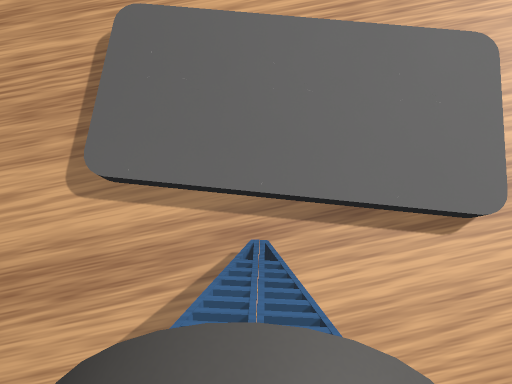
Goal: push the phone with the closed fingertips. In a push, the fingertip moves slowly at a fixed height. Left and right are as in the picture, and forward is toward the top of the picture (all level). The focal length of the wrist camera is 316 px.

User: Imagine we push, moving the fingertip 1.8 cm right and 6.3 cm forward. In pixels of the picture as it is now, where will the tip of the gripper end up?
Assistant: [302, 95]

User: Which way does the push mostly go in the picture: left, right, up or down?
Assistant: up

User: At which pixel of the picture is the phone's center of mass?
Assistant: [296, 106]

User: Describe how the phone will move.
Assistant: It slides along with almost no turn.

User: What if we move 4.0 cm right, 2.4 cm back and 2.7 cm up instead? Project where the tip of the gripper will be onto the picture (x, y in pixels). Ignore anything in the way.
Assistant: [403, 336]

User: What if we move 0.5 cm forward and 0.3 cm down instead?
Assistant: [259, 236]
